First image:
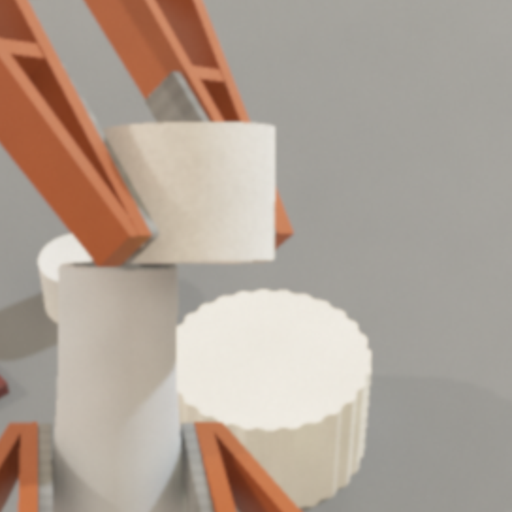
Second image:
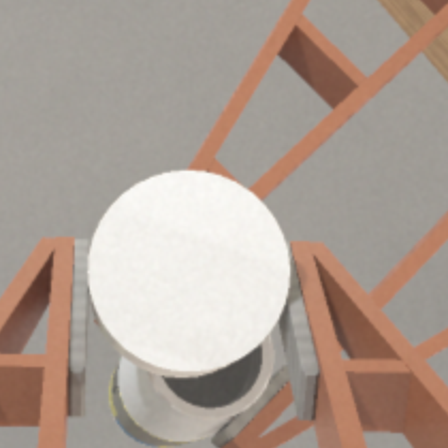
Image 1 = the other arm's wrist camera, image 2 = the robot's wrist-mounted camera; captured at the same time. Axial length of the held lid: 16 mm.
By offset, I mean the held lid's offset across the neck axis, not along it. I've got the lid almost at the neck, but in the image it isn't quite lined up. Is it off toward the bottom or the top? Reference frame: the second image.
top
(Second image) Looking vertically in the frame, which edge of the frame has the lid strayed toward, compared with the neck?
The top edge
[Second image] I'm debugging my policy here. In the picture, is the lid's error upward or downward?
Upward
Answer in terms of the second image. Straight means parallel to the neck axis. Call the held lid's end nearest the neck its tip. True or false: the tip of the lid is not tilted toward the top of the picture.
False
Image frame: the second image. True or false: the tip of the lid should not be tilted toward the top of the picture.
True
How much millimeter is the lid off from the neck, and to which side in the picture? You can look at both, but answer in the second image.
3.4 mm to the left
